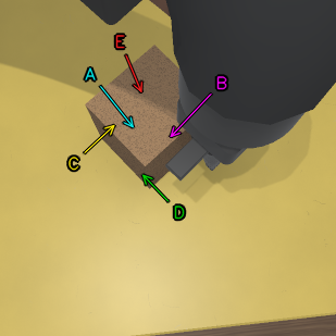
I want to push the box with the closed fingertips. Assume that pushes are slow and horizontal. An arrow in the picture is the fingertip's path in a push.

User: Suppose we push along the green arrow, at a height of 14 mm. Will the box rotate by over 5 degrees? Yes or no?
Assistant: Yes
